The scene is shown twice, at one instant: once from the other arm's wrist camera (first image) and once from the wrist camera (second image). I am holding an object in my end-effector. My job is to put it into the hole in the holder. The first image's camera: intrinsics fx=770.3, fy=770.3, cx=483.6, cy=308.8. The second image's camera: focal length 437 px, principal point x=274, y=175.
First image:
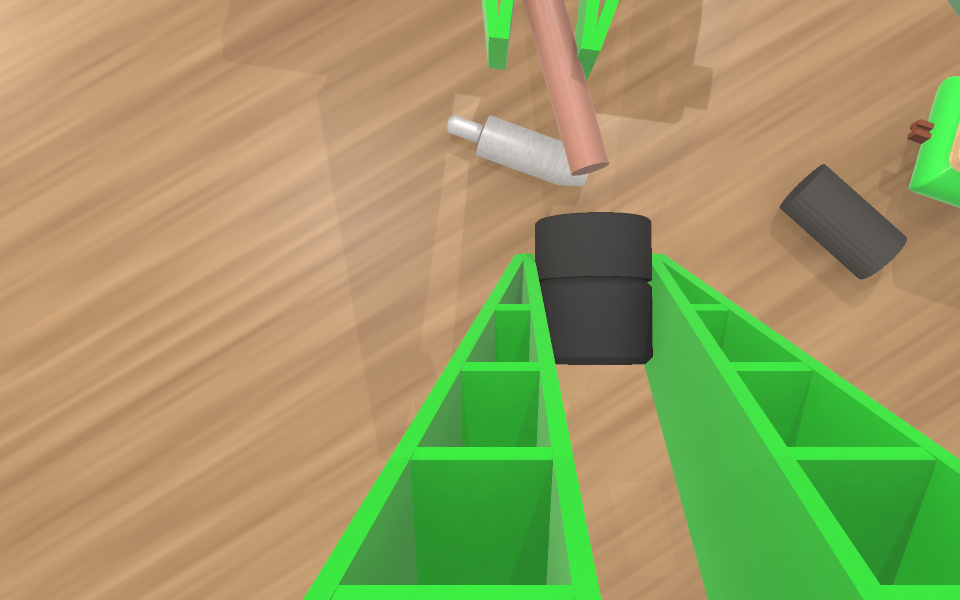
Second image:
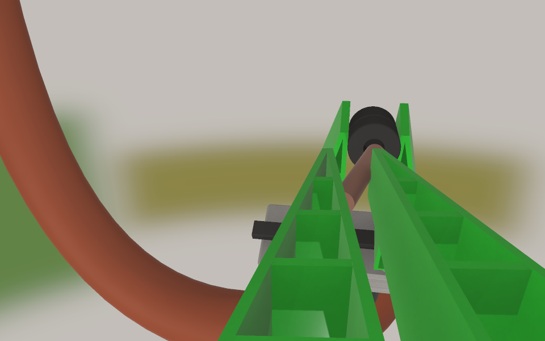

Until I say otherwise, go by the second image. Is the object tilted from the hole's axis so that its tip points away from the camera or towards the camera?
Away

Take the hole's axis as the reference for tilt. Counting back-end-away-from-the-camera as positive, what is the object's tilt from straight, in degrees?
-3 degrees

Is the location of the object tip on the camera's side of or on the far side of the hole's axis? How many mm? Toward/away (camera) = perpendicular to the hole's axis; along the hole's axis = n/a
Camera's side, 2.0 mm

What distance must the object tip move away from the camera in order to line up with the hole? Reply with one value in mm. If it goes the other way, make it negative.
2.0

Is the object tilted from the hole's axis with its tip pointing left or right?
Right

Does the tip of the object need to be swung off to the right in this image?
No.
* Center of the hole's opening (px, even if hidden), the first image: x=592, y=221
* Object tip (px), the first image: x=590, y=169
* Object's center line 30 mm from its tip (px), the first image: x=544, y=4
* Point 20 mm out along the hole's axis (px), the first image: x=591, y=104
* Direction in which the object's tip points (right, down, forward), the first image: [0.26, 0.96, -0.05]
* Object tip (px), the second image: x=375, y=153
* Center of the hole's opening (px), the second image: x=373, y=148
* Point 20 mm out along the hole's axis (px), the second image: x=376, y=170
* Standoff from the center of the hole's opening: 9.4 mm
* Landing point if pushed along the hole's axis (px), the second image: x=374, y=143
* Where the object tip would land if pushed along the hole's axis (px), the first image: x=590, y=223

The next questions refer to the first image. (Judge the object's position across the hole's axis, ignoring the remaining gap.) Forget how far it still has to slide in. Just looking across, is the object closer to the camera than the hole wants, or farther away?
farther away

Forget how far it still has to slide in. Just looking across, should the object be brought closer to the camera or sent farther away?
closer
